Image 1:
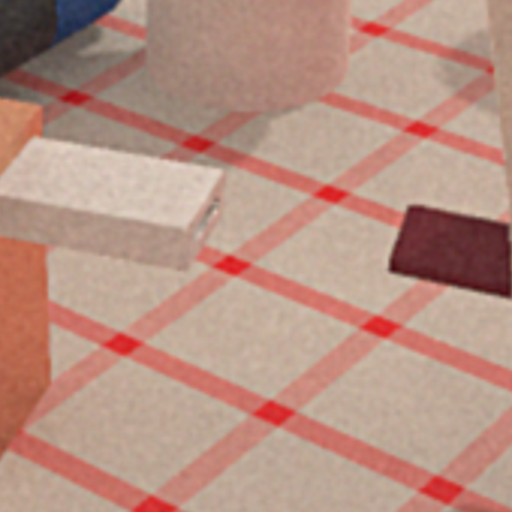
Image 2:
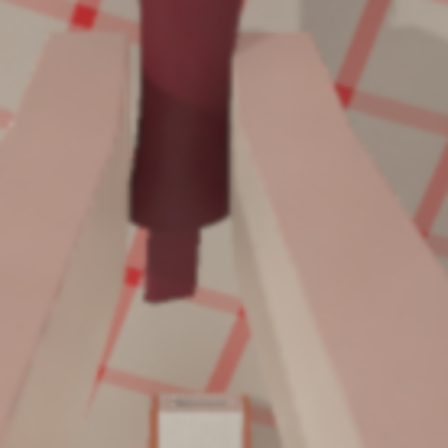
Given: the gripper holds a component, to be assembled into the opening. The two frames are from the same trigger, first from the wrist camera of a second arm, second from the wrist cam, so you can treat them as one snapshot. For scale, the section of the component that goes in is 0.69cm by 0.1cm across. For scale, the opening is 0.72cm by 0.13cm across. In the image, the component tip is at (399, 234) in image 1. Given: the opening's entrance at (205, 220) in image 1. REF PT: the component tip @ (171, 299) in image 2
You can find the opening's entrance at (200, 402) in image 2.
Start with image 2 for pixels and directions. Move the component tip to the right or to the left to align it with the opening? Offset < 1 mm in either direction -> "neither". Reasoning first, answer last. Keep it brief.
Tip at (171, 299), opening at (200, 402)
Gap along the axis ≈ 15.1 mm
Pushed straight in, it lands at (171, 400)
Its miss has a component of 29.1 px to the left
Scale that way ≈ 8.31 px/mm
Offset = 29.1 / 8.31 = 3.5 mm
Answer: right
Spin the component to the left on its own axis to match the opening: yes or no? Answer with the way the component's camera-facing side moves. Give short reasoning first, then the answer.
Across its tip, its midline runs from (145, 304) to (197, 294)
Matched to the opening, that would run from (142, 297) to (200, 300)
So it's rolled about 26° to the right
Answer: yes
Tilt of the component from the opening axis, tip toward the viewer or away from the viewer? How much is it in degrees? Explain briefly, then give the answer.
Tip at (171, 299)
30 mm back along its center line: (187, 67)
If it were straight, that would be at (171, 66)
The difference has a component of 0.2 px toward the viewer
At about 3.38 px/mm, that's 0.2 / 3.38 = 0.1 mm
Its tail end leans asin(0.1 / 30) = 0° that way
Answer: 0 deg
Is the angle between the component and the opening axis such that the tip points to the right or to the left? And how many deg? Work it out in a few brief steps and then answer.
Tip at (171, 299)
30 mm back along its center line: (187, 67)
If it were straight, that would be at (171, 66)
The difference has a component of 15.9 px to the right
At about 9.25 px/mm, that's 15.9 / 9.25 = 1.7 mm
Its tail end leans asin(1.7 / 30) = 3° that way, so its tip points to the left
Answer: left, 3 deg
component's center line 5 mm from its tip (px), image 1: (460, 247)
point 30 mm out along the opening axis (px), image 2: (202, 190)
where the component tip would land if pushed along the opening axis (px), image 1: (219, 202)
